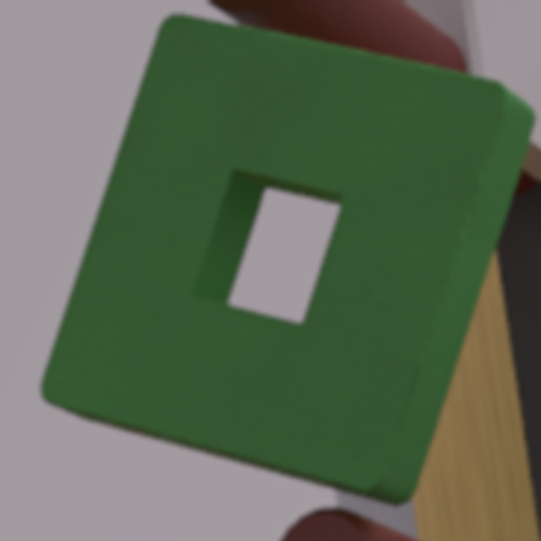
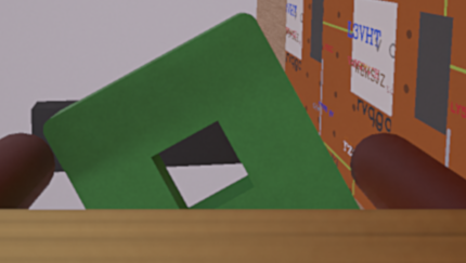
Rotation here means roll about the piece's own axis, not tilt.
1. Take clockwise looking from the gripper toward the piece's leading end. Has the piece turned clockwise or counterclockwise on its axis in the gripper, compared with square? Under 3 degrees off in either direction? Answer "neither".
Counterclockwise
